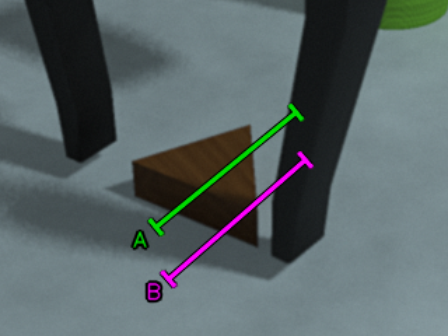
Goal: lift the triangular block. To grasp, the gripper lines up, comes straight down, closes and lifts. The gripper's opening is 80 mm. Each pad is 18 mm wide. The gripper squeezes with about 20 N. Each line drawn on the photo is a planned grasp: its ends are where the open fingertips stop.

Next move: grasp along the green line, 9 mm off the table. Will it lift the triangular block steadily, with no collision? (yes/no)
yes
